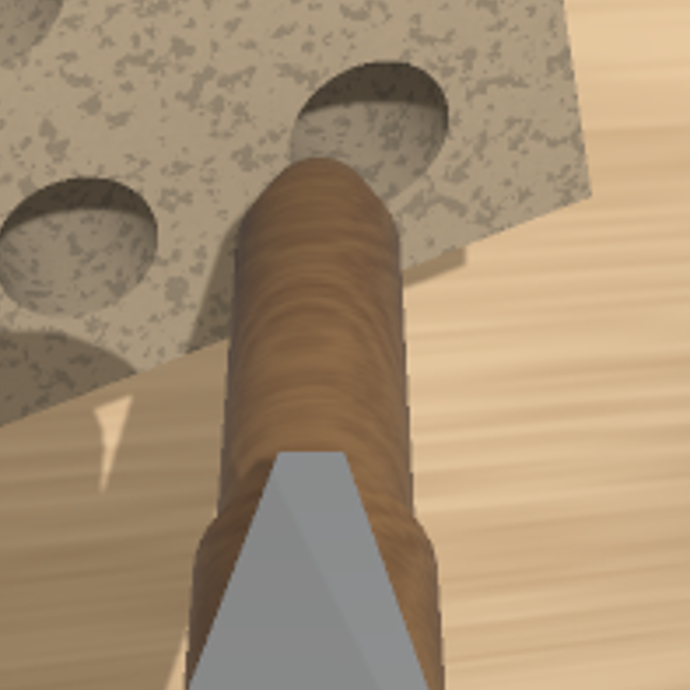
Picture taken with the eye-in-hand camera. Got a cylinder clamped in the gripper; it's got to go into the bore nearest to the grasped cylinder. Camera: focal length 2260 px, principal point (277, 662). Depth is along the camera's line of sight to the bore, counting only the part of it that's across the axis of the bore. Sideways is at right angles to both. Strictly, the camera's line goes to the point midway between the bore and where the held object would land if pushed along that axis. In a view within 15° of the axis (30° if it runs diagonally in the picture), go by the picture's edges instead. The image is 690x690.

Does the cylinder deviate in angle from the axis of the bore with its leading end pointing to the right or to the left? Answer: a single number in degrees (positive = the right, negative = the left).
12
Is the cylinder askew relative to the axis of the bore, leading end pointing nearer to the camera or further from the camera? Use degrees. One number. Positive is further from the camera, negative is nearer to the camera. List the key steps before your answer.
Leading end at (318, 205)
30 mm back along its center line: (316, 381)
If it were straight, that would be at (433, 423)
The difference has a component of 77.0 px nearer to the camera
At about 9.05 px/mm, that's 77.0 / 9.05 = 8.5 mm
Its back end leans asin(8.5 / 30) = 16° that way, so its leading end points further from the camera
Answer: 16
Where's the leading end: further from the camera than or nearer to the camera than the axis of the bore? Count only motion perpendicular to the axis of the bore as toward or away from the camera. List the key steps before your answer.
Leading end at (318, 205), bore at (369, 135)
Gap along the axis ≈ 3.9 mm
Pushed straight in, it lands at (305, 180)
Its miss has a component of 6.4 px further from the camera
Scale that way ≈ 8.87 px/mm
Offset = 6.4 / 8.87 = 0.7 mm
Answer: further
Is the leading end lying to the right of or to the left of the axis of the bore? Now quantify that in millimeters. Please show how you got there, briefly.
Leading end at (318, 205), bore at (369, 135)
Gap along the axis ≈ 3.9 mm
Pushed straight in, it lands at (305, 180)
Its miss has a component of 77.8 px to the left
Scale that way ≈ 11.39 px/mm
Offset = 77.8 / 11.39 = 6.8 mm
Answer: 6.8 mm left
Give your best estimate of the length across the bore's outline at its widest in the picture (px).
171
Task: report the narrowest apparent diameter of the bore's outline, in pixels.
132
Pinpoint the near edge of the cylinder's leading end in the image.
(297, 161)
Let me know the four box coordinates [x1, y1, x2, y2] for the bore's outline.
[289, 60, 448, 206]
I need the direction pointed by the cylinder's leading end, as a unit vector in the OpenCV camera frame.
[0.02, -0.61, 0.79]
